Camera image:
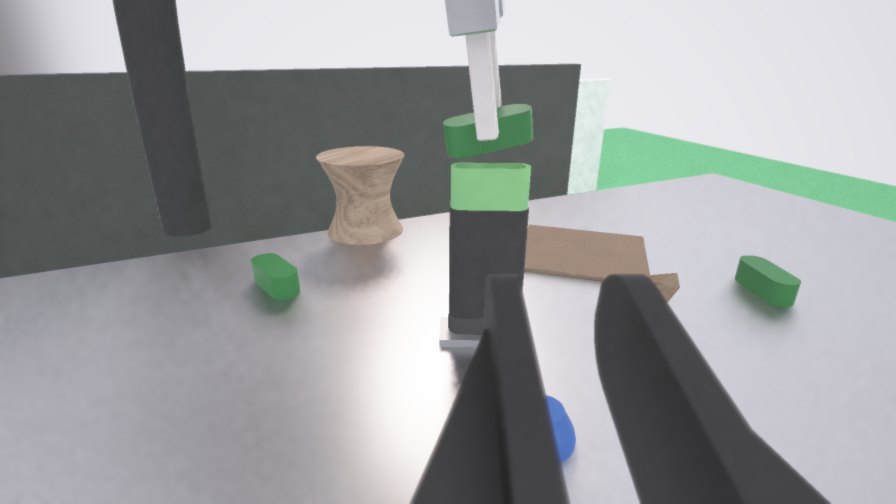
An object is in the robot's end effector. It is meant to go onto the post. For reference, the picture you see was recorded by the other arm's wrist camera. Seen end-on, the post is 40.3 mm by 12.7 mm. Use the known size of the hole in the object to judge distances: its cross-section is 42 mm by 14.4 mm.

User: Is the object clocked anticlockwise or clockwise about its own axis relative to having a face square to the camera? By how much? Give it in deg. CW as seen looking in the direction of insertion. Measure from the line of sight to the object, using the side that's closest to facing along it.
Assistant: Anticlockwise, 18.0 deg
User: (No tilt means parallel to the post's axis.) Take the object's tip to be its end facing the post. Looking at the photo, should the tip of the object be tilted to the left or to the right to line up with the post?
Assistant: To the left.
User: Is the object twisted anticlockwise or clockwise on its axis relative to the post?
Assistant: Anticlockwise
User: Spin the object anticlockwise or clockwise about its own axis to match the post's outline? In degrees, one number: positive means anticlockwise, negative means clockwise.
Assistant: -16.3
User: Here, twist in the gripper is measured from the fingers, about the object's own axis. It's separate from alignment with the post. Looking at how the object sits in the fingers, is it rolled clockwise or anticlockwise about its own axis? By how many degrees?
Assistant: Anticlockwise, 24.1 deg
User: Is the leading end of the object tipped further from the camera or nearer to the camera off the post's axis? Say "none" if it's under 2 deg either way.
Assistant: Further
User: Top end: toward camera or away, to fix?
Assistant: away
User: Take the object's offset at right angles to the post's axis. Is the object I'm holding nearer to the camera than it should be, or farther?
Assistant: It's farther than it should be.
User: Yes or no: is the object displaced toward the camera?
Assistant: No
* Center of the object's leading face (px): [490, 145]
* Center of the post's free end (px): [490, 165]
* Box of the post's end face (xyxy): [451, 162, 530, 169]
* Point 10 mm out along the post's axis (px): [491, 146]
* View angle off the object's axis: 71.4 deg
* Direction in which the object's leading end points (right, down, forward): [0.14, 0.85, 0.50]
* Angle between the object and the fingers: 0.0 deg
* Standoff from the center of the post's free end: 7 mm
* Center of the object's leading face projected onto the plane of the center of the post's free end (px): [490, 158]
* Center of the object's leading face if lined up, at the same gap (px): [491, 152]
